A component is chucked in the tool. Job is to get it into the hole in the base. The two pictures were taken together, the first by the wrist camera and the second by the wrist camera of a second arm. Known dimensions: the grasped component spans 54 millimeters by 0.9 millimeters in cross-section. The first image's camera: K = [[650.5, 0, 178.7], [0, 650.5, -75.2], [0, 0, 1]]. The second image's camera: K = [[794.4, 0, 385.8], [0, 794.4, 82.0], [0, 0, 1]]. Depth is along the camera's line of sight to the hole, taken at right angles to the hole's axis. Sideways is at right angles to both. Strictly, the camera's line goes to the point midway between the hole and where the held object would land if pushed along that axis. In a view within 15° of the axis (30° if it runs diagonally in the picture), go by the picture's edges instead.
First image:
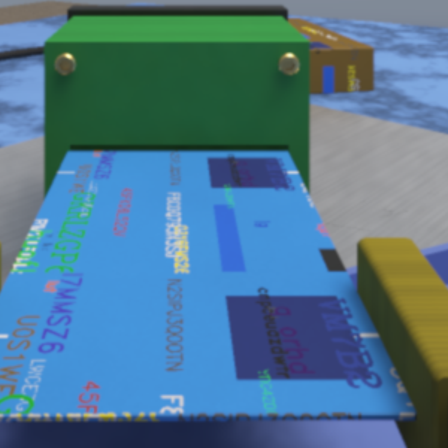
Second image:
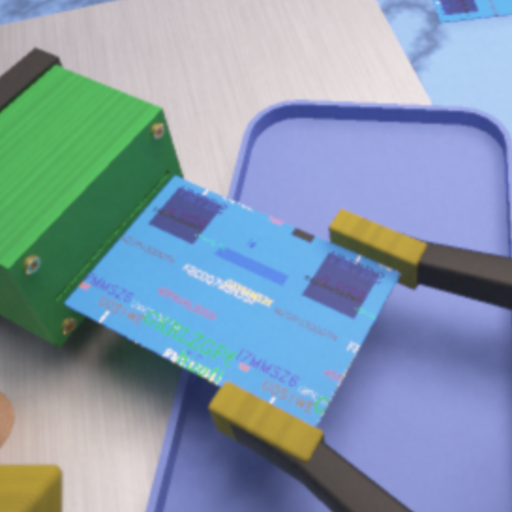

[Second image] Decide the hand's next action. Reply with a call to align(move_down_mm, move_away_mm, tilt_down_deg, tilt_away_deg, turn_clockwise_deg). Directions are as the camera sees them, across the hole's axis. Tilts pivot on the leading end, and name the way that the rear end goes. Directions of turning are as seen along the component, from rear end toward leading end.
align(-0.2, 0.1, 0, 0, 0)
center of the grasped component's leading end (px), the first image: (177, 153)
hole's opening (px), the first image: (178, 148)
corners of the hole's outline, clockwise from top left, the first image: (73, 145), (284, 145), (284, 151), (73, 151)
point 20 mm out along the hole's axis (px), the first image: (178, 179)
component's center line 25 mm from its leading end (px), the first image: (178, 195)
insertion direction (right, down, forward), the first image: [0.00, 0.00, 1.00]
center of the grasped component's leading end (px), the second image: (123, 235)
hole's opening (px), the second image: (115, 231)
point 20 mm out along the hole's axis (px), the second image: (165, 255)
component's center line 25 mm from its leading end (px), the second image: (186, 265)
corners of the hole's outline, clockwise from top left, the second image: (166, 172), (167, 174), (58, 298), (56, 296)
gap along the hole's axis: 3.2 mm
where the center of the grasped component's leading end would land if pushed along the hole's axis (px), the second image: (115, 232)
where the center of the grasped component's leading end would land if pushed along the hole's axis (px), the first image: (177, 148)
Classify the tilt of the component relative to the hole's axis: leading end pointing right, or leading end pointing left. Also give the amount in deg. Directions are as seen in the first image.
0°
